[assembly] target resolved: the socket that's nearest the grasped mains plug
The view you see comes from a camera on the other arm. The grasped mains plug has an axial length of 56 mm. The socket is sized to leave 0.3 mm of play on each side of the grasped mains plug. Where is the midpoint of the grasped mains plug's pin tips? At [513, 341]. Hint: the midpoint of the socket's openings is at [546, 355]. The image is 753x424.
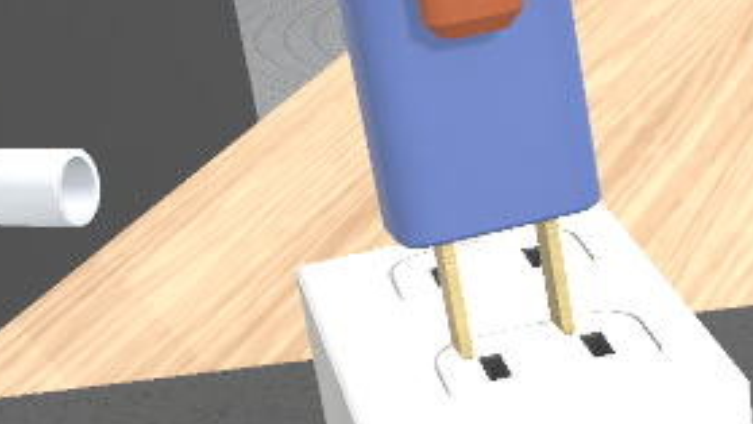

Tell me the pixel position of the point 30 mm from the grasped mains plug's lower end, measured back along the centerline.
[470, 93]
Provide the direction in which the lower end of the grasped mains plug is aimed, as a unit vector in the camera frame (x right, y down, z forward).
[0.17, 0.88, 0.44]
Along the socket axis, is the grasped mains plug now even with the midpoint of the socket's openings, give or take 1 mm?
yes
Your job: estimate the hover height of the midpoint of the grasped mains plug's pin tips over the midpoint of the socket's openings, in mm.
0.4 mm
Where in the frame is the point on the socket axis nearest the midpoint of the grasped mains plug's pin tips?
[545, 352]
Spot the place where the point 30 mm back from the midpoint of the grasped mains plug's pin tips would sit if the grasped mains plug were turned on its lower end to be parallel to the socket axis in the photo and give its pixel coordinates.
[477, 98]
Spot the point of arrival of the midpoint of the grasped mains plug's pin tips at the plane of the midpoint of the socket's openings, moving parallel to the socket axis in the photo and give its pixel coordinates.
[514, 344]
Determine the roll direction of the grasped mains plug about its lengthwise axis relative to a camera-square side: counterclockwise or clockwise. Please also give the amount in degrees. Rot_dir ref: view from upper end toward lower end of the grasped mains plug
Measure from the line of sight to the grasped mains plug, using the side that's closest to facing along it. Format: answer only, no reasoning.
counterclockwise, 11 degrees
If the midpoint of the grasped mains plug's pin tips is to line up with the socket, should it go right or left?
right
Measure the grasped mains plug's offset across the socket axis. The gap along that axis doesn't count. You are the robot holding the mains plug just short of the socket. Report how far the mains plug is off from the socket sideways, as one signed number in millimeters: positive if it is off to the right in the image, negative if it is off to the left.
-3.6 mm
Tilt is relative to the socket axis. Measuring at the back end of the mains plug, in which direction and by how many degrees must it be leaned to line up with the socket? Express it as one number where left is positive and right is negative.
-2°
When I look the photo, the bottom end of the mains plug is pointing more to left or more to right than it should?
right
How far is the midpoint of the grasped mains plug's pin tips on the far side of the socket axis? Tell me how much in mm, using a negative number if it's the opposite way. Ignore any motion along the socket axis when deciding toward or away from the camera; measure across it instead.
4.8
